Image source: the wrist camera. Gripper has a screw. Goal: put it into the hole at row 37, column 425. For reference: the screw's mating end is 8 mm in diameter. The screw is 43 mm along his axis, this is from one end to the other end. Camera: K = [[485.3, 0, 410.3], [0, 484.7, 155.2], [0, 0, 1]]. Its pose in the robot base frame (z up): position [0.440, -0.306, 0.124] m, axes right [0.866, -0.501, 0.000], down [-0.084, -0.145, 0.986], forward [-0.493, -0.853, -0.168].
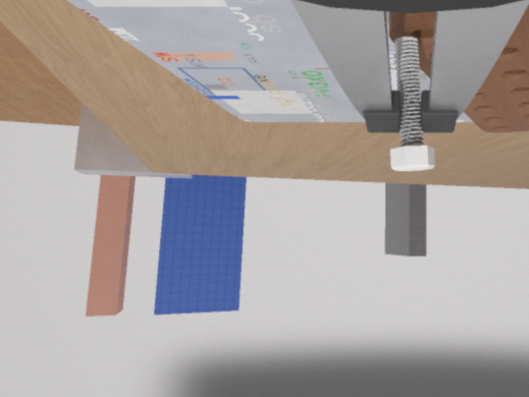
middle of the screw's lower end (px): [406, 40]
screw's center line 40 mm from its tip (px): [412, 159]
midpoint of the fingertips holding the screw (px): [410, 121]
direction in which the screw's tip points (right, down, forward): [-0.06, -0.99, 0.11]
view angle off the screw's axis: 70°
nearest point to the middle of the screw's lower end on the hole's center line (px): [425, 46]
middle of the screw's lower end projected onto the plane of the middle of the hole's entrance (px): [406, 31]

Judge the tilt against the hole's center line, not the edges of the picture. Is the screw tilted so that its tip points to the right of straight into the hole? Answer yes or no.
no

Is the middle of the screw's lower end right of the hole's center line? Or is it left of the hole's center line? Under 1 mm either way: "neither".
left

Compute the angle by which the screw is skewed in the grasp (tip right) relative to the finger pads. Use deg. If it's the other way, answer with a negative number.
-3

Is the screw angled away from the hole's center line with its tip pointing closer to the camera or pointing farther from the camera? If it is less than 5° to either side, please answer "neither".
neither

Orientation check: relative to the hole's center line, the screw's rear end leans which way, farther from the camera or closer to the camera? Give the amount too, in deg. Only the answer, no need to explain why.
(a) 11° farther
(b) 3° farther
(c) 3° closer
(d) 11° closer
b

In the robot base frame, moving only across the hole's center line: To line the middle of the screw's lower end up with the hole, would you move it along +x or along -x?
+x

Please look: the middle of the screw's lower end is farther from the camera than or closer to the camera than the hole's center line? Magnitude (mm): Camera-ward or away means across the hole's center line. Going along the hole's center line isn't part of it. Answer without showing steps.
closer, 4.9 mm

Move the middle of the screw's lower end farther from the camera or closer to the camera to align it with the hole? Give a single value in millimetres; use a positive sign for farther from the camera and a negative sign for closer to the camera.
4.9

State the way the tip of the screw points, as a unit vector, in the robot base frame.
[-0.02, 0.08, -1.00]

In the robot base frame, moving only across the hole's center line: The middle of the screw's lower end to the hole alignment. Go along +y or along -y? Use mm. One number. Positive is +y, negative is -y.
-7.4

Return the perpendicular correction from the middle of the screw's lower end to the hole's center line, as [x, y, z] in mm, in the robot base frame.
[3.3, -7.4, 0.0]
